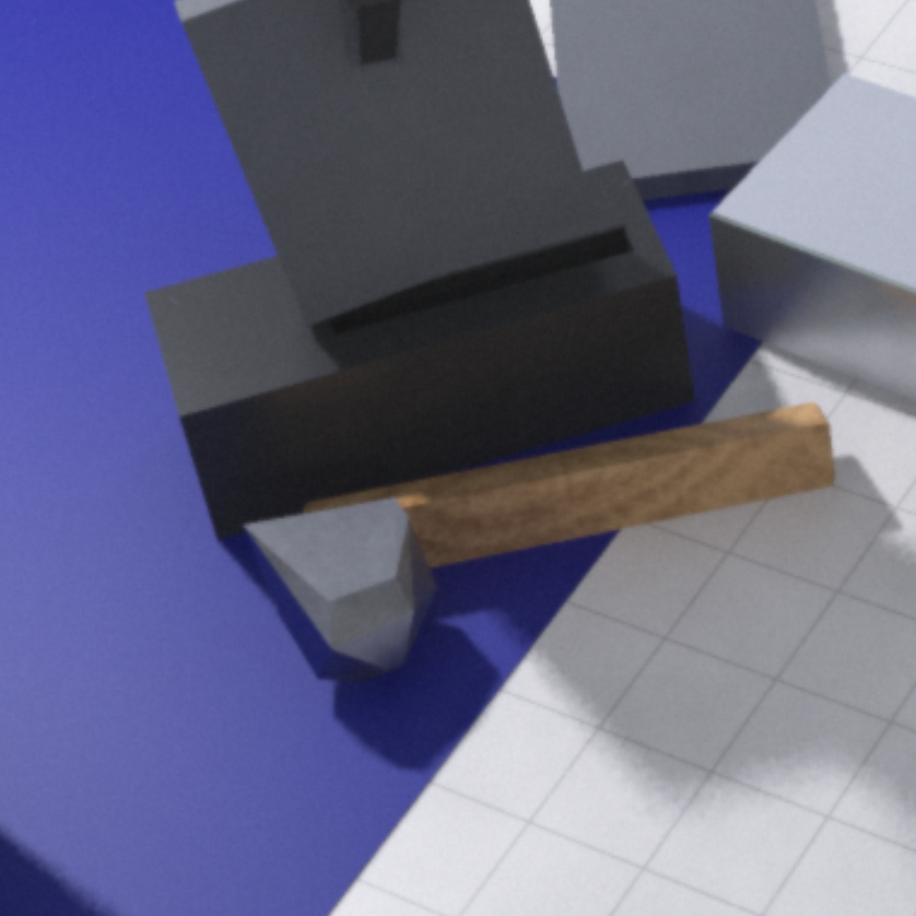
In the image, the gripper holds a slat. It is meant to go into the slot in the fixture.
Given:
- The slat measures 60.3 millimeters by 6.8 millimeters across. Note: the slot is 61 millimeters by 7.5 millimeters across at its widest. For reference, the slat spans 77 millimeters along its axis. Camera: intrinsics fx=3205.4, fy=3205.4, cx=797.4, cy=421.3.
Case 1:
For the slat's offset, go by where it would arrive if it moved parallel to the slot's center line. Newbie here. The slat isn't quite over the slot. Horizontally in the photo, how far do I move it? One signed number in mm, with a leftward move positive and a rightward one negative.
-5.5 mm

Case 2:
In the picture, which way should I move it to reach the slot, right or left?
right

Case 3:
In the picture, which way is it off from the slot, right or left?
left

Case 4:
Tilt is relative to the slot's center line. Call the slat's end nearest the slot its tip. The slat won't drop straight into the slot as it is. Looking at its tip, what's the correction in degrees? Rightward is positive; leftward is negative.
-6°
